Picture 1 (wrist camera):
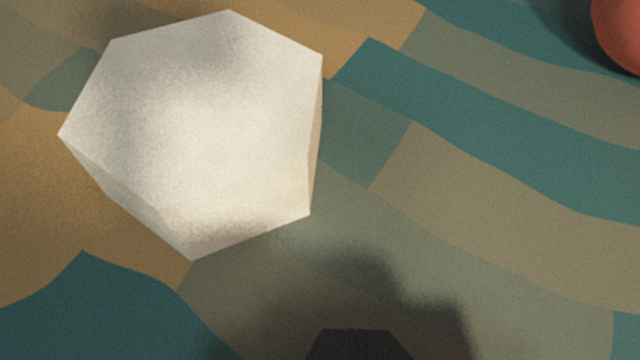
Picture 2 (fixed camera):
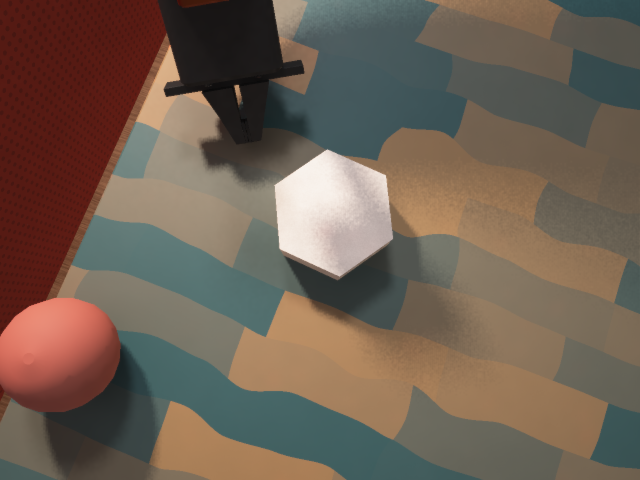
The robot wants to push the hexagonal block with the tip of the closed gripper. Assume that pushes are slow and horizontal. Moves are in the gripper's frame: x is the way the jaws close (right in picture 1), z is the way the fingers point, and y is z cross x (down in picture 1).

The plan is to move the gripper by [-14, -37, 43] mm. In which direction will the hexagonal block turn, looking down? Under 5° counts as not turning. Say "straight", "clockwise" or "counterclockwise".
counterclockwise

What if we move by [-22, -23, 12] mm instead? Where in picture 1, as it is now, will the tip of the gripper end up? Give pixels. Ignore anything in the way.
[278, 246]
